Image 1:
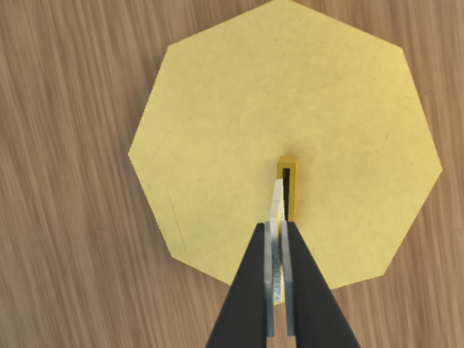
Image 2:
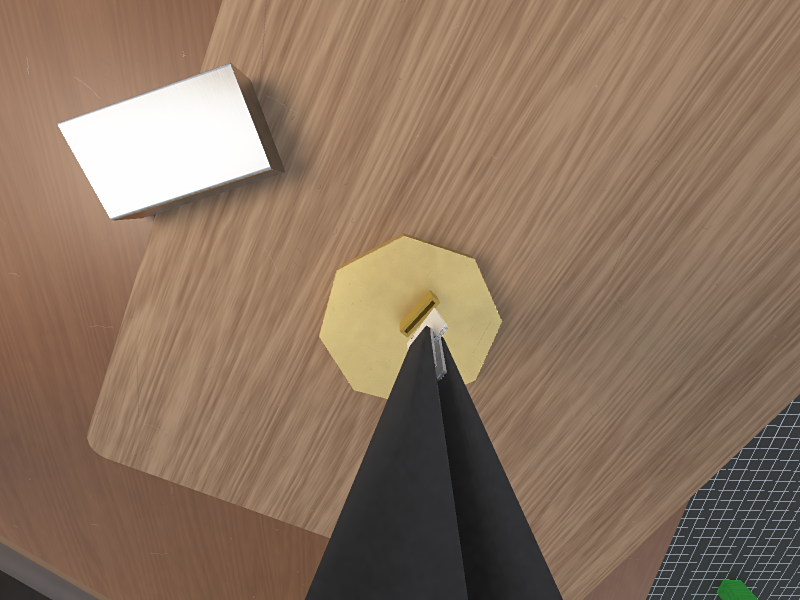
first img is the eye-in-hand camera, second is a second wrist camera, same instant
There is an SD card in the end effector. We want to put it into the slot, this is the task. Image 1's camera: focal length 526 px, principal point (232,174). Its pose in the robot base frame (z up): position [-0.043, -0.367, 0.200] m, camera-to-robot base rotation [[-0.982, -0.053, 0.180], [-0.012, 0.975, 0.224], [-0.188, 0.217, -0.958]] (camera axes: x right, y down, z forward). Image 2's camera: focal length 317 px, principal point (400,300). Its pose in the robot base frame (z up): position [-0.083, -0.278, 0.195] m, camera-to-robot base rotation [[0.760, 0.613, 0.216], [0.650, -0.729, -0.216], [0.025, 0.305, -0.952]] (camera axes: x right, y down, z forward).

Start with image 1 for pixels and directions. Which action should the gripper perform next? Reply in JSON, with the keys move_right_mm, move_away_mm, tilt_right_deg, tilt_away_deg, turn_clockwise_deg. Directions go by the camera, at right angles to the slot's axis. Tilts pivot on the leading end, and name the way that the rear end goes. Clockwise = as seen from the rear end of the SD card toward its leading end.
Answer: {"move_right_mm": 0.1, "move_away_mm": 0.1, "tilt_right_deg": -5, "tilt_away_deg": -4, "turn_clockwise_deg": 4}
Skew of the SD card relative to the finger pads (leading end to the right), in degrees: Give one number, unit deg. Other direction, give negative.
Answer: +4
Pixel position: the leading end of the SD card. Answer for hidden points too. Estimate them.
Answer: (281,214)
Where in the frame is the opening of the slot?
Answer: (285,202)
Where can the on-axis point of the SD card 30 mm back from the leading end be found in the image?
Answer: (276,257)
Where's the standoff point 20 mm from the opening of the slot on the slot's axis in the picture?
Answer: (279,220)
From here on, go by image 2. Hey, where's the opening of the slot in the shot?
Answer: (419,317)
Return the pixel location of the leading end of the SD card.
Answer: (421,326)
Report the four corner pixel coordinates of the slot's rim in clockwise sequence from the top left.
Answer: (432,300), (435,303), (407,333), (404,331)
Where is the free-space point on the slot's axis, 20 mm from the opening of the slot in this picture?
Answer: (423,331)
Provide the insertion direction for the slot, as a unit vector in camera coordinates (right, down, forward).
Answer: [-0.03, -0.30, 0.95]
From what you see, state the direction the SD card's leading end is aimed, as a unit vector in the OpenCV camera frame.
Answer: [-0.04, -0.20, 0.98]
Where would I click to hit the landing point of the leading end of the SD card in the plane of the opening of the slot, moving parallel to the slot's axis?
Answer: (419,317)
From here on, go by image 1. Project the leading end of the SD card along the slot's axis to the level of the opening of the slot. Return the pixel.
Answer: (285,202)
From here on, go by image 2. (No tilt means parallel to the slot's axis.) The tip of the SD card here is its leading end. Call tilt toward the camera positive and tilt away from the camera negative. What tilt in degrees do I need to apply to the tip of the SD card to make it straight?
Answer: +6°
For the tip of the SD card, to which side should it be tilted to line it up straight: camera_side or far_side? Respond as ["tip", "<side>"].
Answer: ["tip", "camera_side"]
